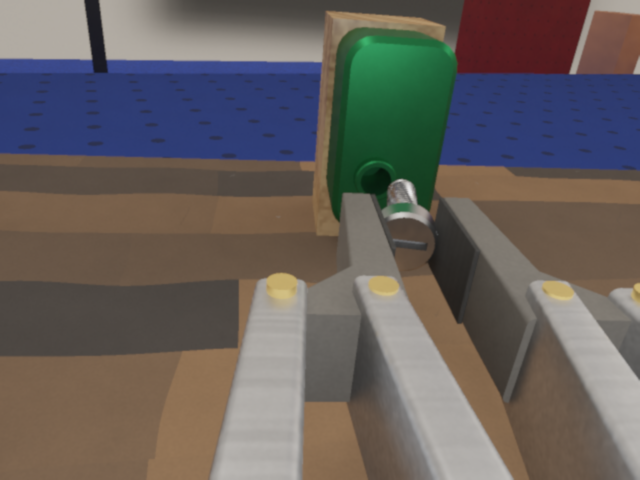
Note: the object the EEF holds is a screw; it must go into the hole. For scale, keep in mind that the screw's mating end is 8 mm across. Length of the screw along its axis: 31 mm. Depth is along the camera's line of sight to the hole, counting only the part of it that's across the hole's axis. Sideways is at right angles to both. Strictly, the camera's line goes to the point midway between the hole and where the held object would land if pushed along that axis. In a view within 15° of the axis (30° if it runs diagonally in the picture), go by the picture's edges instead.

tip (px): [401, 192]
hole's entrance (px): [376, 181]
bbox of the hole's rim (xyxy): [360, 167, 391, 195]
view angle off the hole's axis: 24 deg
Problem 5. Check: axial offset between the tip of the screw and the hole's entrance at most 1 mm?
no
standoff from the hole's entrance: 10.0 mm
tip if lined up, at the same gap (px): [381, 194]
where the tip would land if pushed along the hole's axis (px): [394, 179]
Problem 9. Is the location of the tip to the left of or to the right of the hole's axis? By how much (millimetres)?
right, 5.2 mm
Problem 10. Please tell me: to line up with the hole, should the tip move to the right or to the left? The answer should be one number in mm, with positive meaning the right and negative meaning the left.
-5.2
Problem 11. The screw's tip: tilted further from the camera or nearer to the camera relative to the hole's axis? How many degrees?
further, 5 deg
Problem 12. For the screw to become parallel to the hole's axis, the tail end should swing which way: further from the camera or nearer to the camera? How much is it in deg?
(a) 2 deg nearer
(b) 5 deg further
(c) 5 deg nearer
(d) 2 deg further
b
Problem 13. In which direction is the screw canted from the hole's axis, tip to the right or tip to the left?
right
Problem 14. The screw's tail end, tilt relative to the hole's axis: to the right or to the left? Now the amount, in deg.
left, 9 deg
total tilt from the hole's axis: 11 deg
